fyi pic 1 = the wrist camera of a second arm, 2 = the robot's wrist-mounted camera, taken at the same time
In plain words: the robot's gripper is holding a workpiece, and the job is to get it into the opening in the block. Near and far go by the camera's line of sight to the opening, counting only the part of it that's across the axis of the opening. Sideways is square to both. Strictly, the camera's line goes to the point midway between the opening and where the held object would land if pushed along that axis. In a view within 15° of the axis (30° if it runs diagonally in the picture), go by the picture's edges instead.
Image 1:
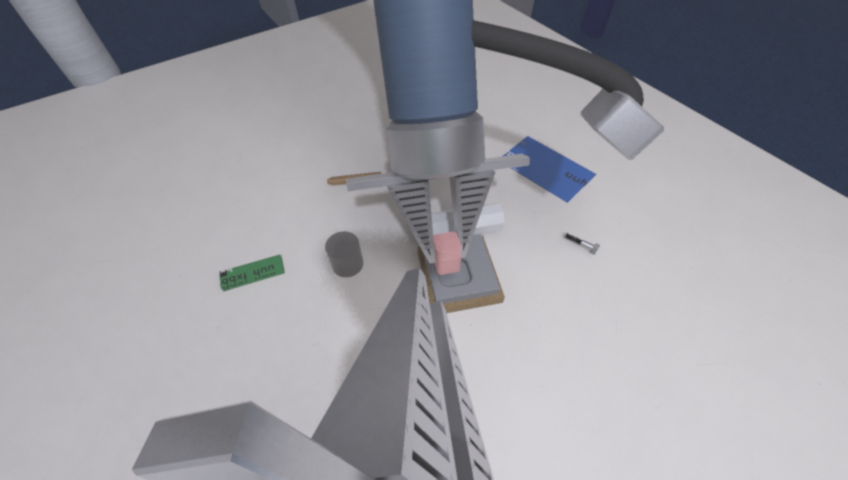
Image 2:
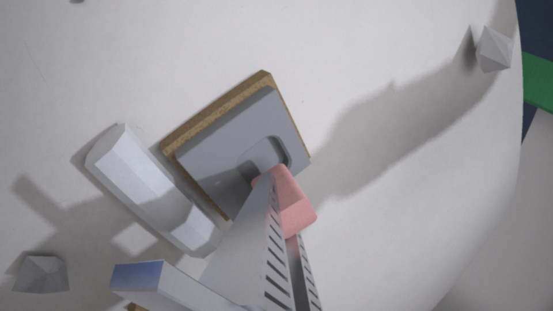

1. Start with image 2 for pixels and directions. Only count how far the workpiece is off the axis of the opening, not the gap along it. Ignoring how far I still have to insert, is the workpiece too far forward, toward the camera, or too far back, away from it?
It's too far back.

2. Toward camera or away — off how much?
5.5 mm away from the camera.

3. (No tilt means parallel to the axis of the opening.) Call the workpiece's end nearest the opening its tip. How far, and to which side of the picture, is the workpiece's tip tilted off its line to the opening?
8.6° to the right

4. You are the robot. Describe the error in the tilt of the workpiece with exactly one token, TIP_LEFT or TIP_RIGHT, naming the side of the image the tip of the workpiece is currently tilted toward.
TIP_RIGHT
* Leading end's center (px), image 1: (446, 264)
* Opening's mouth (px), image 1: (454, 270)
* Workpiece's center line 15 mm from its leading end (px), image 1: (446, 251)
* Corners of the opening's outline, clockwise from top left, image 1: (435, 260), (465, 255), (473, 281), (442, 287)
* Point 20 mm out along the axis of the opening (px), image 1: (455, 257)
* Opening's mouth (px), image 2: (264, 165)
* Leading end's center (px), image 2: (273, 183)
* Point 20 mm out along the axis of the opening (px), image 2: (284, 186)
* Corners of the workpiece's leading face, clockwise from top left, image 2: (248, 181), (282, 160), (296, 184), (264, 203)
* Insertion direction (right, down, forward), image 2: [-0.47, -0.44, 0.76]
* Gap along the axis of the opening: 8.0 mm
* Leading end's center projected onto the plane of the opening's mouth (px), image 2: (266, 175)
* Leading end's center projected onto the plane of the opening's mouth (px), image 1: (446, 269)

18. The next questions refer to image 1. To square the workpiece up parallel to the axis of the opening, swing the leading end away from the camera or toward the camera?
Away

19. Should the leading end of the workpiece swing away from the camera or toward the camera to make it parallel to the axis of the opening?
Away
